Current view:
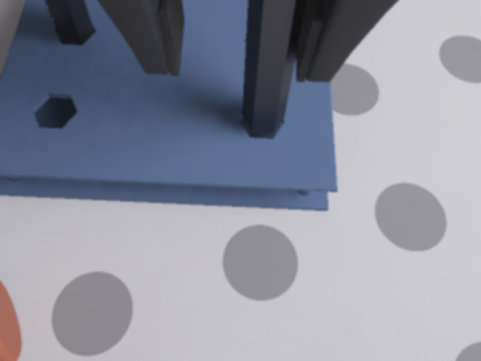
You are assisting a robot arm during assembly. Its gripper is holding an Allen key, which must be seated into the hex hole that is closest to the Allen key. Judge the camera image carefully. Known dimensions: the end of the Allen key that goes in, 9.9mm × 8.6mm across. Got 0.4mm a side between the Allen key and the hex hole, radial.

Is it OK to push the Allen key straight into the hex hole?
Yes. It's lined up and straight, so slide it straight in.
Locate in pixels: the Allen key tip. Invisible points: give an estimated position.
(263, 117)
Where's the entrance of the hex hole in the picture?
(261, 120)
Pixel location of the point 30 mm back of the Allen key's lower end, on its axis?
(273, 35)
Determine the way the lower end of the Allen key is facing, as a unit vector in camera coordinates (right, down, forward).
[-0.02, 0.52, 0.85]
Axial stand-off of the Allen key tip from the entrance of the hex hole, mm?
1.7 mm
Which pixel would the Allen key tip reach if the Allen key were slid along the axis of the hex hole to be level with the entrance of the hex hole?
(262, 121)
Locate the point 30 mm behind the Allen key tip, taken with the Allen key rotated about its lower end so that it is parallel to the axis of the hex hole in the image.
(274, 35)
